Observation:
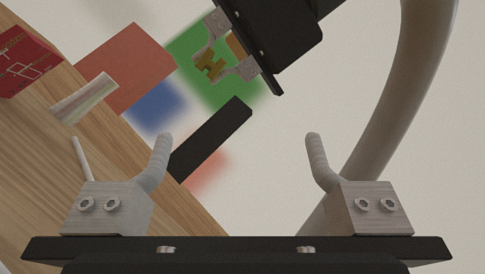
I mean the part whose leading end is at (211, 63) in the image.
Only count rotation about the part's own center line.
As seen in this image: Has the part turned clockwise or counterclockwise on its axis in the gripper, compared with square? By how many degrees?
14° counterclockwise
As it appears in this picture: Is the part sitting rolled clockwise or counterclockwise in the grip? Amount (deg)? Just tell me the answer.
14° counterclockwise
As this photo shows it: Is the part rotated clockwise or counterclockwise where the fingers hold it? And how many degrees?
14° counterclockwise
